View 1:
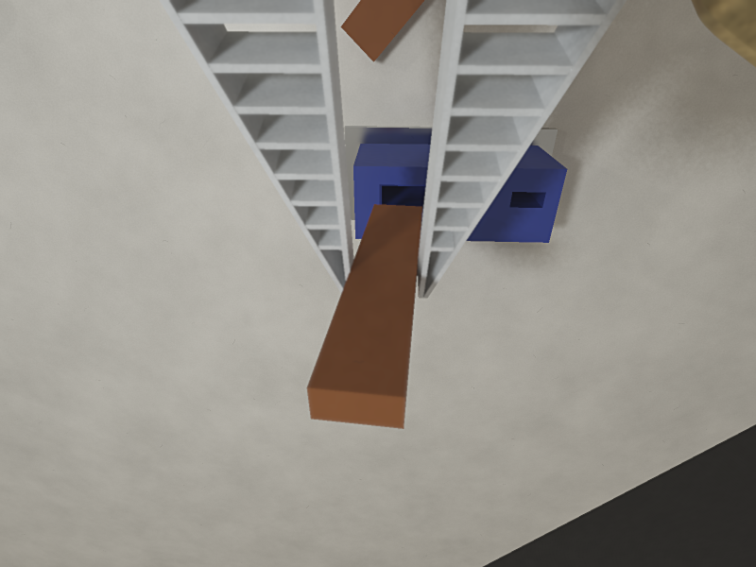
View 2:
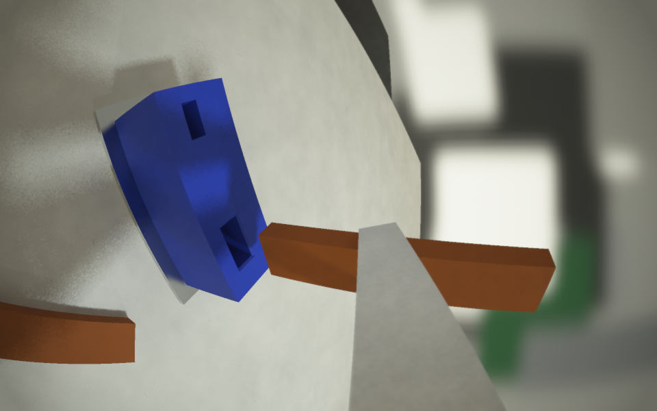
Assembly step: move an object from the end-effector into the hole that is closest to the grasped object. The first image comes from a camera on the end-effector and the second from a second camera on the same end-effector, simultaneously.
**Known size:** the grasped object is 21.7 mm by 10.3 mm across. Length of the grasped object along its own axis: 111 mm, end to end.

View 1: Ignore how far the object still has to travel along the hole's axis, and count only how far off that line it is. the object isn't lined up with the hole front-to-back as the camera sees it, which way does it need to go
forward, toward the camera
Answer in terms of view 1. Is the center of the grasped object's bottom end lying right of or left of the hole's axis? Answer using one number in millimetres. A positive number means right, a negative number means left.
-3.6
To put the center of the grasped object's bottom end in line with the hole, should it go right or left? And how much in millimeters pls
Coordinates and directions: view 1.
right, 3.6 mm
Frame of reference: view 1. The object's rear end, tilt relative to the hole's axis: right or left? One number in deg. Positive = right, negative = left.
-5
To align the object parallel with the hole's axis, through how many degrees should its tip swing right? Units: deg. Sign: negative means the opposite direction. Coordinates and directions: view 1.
-5
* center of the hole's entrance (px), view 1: (404, 198)
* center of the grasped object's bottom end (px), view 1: (397, 216)
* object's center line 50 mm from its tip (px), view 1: (385, 271)
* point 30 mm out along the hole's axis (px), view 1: (406, 222)
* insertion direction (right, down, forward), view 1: [0.04, -0.53, 0.85]
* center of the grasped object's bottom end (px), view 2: (271, 249)
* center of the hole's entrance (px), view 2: (238, 242)
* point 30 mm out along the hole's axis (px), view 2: (290, 248)
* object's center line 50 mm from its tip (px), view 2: (383, 267)
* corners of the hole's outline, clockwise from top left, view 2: (221, 228), (237, 215), (253, 255), (239, 269)
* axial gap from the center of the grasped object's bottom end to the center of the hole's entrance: 17.0 mm
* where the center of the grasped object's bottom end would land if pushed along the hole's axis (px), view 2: (243, 245)
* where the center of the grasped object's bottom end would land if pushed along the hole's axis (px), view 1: (397, 202)
